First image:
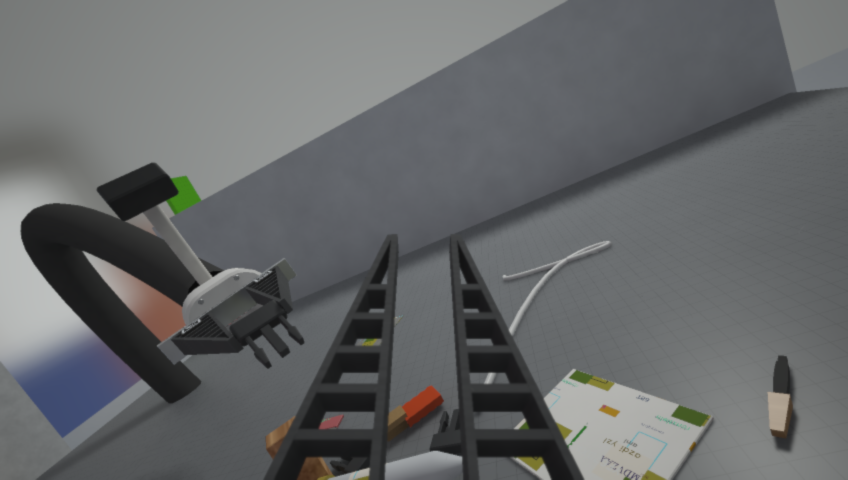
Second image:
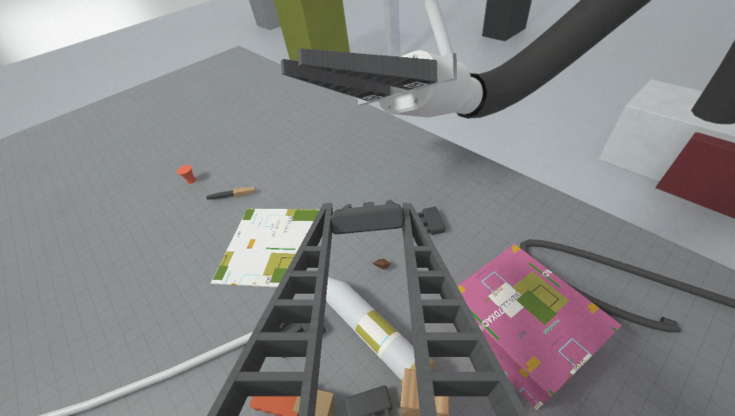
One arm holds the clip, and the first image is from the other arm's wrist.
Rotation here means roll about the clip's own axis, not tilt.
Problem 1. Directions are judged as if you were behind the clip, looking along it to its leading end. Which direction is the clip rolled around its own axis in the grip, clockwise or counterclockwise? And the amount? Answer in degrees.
counterclockwise, 6°

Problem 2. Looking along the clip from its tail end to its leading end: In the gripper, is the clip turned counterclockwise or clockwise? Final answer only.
counterclockwise

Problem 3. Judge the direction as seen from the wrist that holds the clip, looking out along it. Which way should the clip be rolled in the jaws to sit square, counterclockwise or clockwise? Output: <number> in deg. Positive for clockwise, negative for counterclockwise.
6
